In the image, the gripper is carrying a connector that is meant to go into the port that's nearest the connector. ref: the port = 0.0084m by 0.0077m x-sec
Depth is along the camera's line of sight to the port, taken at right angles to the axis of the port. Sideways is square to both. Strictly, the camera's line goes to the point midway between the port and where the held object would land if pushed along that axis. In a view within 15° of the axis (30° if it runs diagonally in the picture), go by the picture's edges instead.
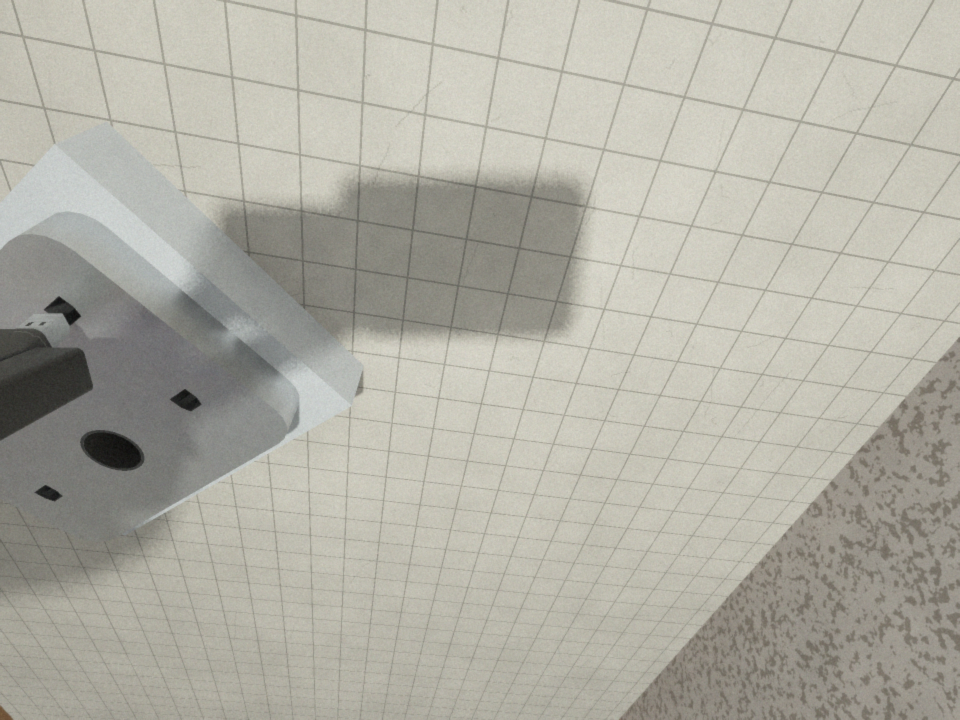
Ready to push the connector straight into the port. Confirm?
Not yet. Tilt the connector's tail end 2° away from the viewer, pivoting on its tip. Roll it 35° anticlockwise, as seen from its tail end. Move the connector 1 mm toward the top of the picture and 3 mm toward the viewer. Then push it straight in.

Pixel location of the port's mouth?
[63, 312]

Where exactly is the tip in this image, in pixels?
[54, 323]

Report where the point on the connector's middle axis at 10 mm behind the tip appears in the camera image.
[32, 343]

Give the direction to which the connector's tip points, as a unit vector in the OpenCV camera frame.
[-0.04, -0.59, 0.80]

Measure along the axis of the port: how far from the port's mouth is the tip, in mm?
3 mm

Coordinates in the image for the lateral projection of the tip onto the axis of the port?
[57, 317]

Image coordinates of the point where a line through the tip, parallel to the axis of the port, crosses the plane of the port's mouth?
[61, 318]

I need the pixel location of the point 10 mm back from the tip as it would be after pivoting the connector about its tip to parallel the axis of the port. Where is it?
[31, 343]
